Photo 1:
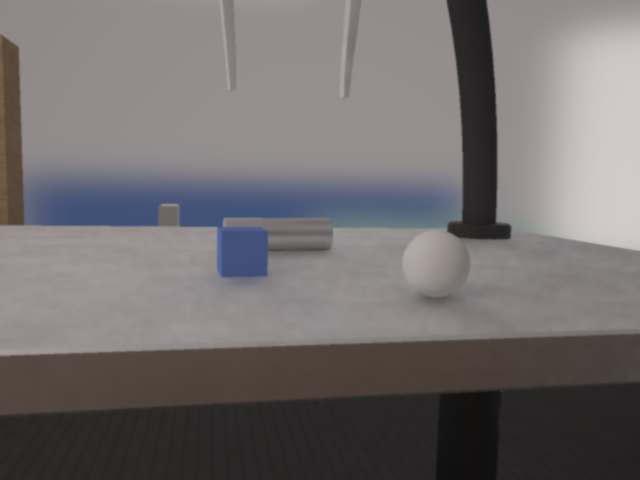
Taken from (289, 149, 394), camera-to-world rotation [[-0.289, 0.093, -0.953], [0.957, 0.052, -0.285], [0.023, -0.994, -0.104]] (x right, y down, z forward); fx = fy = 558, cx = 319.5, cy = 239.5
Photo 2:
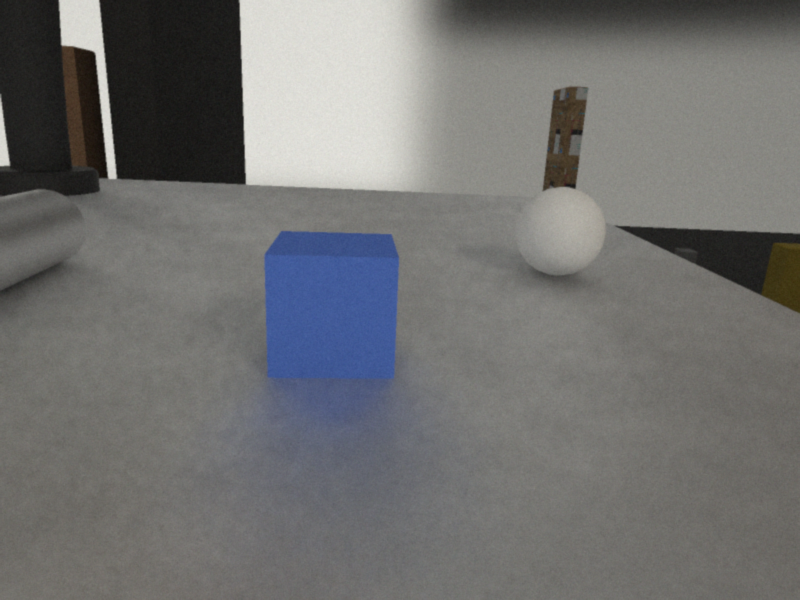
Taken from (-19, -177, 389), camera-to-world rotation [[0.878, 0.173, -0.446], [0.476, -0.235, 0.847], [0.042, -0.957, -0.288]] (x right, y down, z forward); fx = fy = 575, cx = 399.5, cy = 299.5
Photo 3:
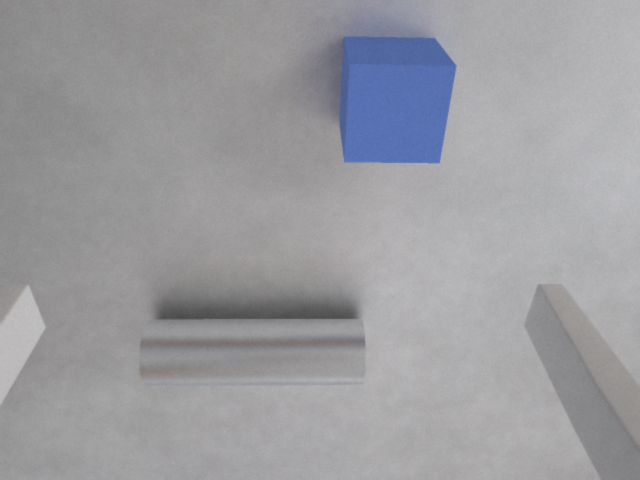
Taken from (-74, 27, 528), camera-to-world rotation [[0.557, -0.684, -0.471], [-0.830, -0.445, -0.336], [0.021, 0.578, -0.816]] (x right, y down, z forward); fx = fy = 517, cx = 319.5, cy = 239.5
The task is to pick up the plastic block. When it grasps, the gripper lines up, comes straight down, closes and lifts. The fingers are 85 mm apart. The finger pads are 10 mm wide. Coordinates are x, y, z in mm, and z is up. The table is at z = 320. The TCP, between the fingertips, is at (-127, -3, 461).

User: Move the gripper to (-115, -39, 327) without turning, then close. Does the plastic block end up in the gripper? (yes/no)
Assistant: yes
